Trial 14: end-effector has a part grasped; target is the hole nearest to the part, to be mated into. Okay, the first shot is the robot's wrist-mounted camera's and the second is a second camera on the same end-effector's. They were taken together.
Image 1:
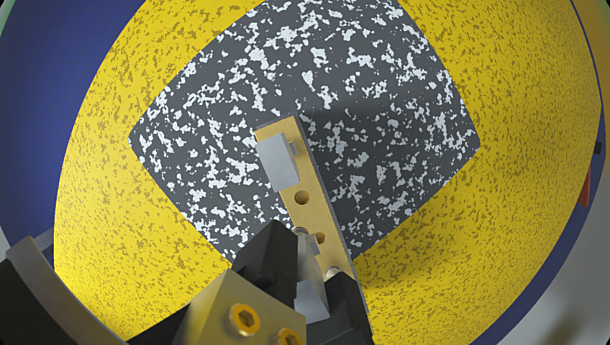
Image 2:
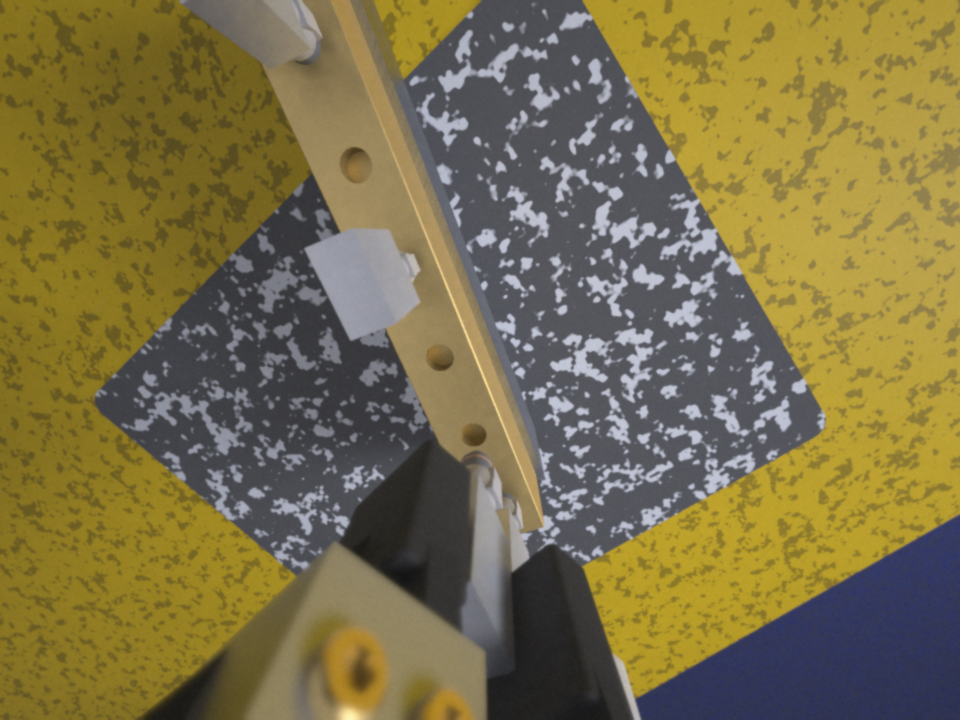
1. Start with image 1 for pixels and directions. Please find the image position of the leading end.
(299, 232)

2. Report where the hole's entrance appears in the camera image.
(302, 197)

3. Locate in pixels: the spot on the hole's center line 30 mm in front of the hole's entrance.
(304, 220)

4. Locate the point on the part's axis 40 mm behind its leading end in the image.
(303, 292)

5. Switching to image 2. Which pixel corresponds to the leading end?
(476, 460)

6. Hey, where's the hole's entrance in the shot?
(473, 435)

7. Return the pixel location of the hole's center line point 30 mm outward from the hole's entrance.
(467, 493)

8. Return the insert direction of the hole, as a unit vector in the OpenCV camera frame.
[0.03, -0.31, 0.95]

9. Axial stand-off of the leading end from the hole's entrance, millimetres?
26.4 mm

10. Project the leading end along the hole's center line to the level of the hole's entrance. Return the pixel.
(480, 414)

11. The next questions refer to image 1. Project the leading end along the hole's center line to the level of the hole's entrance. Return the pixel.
(298, 210)

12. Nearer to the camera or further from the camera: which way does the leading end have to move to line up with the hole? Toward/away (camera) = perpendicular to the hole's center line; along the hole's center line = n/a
nearer

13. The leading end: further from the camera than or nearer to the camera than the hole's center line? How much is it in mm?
further, 7.5 mm

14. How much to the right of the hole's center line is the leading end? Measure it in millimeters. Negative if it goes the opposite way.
-3.0
